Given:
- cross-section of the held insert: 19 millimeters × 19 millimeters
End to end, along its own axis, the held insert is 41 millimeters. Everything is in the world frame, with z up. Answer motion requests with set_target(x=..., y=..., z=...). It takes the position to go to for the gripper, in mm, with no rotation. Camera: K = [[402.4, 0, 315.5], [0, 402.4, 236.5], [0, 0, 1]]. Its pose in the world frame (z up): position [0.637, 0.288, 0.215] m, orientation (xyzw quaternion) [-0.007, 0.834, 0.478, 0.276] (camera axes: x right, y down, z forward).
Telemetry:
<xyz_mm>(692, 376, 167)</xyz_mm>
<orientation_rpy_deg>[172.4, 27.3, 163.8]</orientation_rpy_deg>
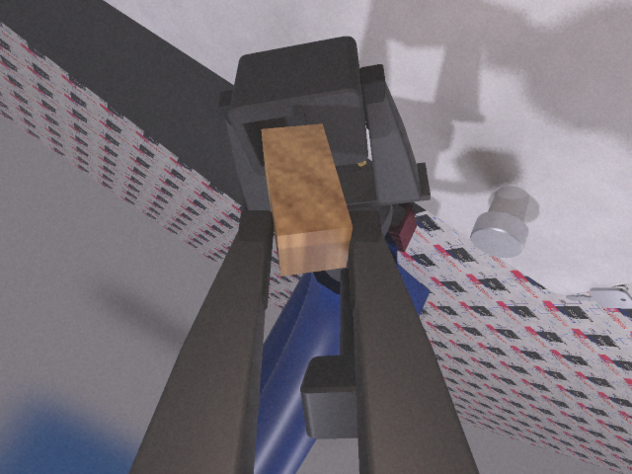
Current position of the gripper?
(692, 376, 167)
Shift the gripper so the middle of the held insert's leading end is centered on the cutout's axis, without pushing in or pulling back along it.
set_target(x=698, y=383, z=170)
